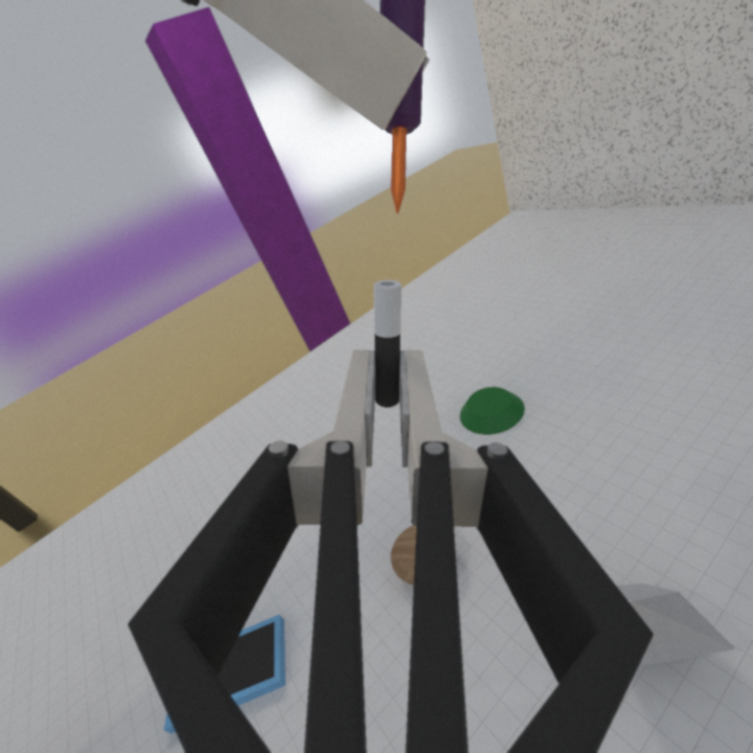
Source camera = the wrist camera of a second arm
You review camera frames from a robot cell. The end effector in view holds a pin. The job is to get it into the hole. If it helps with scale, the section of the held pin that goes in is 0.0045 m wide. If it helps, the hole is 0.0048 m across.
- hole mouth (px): [387, 283]
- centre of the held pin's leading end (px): [397, 213]
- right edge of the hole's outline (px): [394, 283]
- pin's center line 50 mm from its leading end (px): [402, 28]
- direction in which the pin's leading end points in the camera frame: [-0.02, 0.98, 0.18]
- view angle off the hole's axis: 73°
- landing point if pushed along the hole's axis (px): [396, 285]
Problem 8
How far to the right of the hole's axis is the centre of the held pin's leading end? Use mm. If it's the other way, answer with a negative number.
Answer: 2.9
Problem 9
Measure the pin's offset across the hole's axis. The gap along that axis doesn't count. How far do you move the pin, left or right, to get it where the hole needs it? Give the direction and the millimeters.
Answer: 2.9 mm left
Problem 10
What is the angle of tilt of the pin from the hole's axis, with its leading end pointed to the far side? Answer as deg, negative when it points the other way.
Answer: -19
